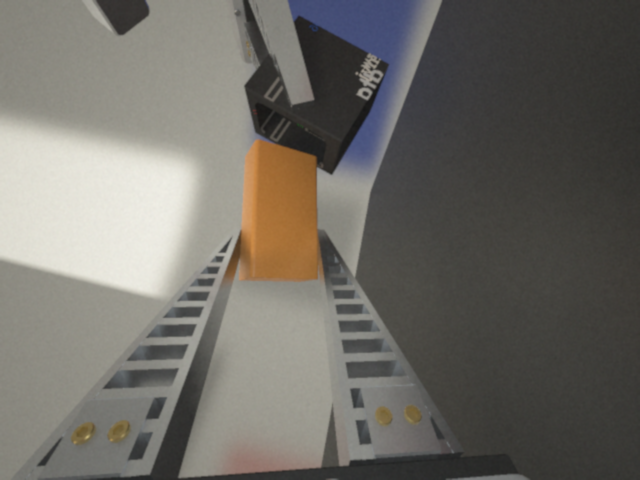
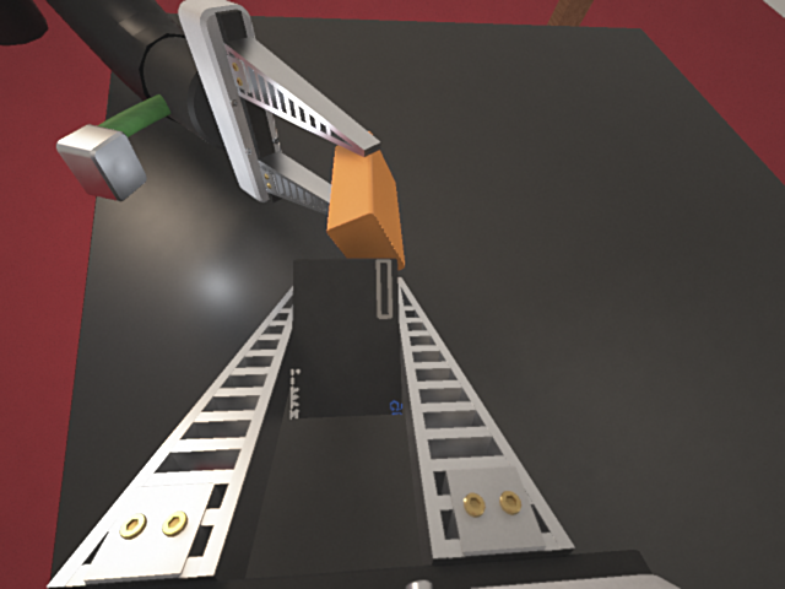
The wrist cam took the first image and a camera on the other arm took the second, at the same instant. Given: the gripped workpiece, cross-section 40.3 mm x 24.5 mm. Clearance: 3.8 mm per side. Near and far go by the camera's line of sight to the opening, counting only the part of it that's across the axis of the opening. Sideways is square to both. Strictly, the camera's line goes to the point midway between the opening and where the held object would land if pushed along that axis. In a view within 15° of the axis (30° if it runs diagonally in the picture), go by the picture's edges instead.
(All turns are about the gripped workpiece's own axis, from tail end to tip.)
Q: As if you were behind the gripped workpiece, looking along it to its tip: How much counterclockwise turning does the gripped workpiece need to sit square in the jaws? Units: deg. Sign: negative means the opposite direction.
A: +26
